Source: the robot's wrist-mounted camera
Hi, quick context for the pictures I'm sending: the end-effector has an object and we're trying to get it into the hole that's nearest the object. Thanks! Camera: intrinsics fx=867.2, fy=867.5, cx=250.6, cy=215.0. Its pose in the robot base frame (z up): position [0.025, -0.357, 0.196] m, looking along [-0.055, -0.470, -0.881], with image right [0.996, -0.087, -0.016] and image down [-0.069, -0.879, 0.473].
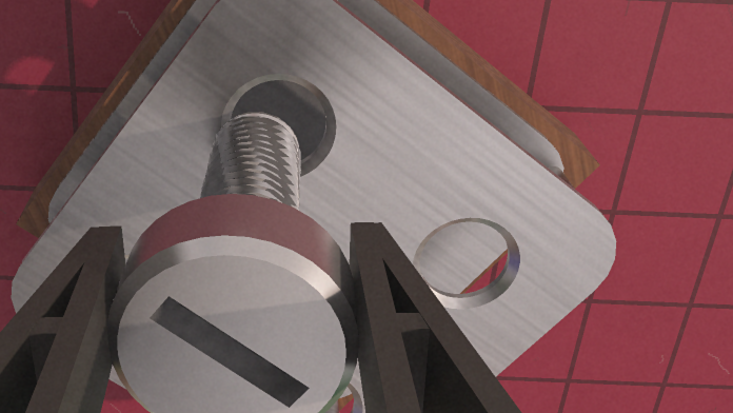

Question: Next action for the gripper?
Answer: Tilt the object's rear end 2.4° right, pivoting on its tip. Move the object 3.9 mm right and 4.1 mm towards the camera. Then push it straight in.
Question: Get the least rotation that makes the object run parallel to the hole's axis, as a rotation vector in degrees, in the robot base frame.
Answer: [0, 2, 0]
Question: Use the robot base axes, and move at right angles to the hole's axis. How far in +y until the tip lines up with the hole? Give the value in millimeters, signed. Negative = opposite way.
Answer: 3.8
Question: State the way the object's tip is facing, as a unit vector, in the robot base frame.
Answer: [0.04, 0.00, -1.00]
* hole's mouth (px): (278, 129)
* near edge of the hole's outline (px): (278, 82)
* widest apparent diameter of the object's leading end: 81 px
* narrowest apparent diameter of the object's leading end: 74 px
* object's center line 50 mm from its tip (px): (236, 312)
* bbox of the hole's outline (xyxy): [230, 82, 326, 172]
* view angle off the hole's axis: 22.5°
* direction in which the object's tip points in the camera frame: [0.06, -0.47, 0.88]
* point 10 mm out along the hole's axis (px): (279, 152)
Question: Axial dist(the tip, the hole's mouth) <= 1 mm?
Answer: yes
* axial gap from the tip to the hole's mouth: 0.4 mm
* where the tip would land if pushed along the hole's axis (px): (256, 150)
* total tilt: 2.4°
